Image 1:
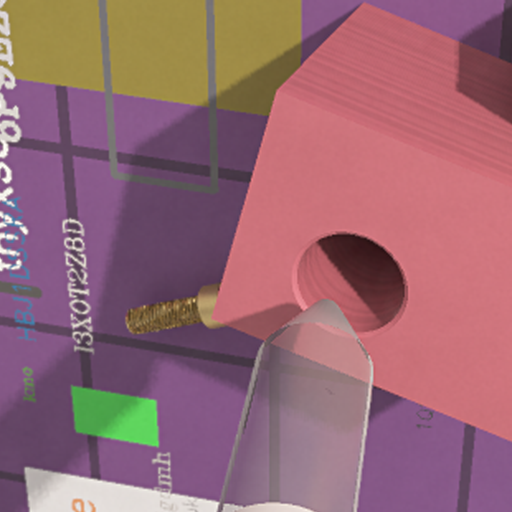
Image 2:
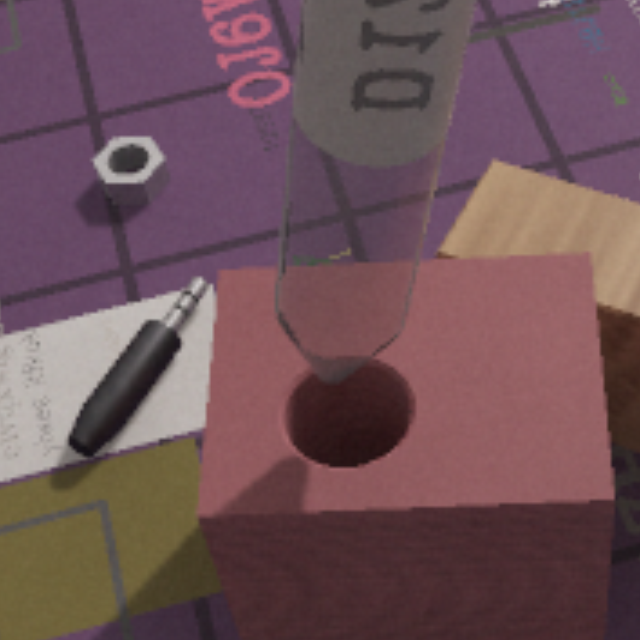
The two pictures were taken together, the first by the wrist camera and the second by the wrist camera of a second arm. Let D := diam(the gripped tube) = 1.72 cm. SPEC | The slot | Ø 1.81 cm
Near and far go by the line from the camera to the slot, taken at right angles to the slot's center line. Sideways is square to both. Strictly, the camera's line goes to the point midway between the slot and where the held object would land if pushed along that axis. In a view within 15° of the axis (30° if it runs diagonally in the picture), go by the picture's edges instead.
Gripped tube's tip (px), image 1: [326, 310]
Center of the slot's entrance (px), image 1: [349, 286]
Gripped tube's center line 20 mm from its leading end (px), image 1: [310, 390]
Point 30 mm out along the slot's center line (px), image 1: [292, 383]
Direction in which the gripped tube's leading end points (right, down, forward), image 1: [0.00, -0.58, 0.82]
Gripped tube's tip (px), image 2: [331, 370]
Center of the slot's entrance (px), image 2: [347, 411]
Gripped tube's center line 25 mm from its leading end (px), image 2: [348, 259]
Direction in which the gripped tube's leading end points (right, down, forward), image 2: [-0.13, 0.55, 0.82]
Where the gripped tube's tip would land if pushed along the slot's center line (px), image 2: [338, 410]
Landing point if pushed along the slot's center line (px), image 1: [342, 282]

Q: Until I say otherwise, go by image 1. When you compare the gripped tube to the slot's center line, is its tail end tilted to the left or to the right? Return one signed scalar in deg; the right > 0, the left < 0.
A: +11.4

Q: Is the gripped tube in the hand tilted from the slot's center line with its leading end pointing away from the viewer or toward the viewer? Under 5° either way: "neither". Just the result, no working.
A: neither
